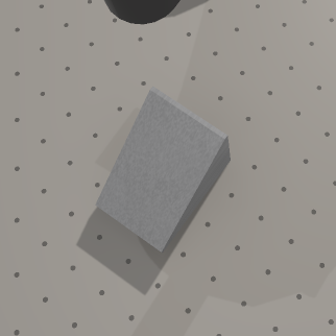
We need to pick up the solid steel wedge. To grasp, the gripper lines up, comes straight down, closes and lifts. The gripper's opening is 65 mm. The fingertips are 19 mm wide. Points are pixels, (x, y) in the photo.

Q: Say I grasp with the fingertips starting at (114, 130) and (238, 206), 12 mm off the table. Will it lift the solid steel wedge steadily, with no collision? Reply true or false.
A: true
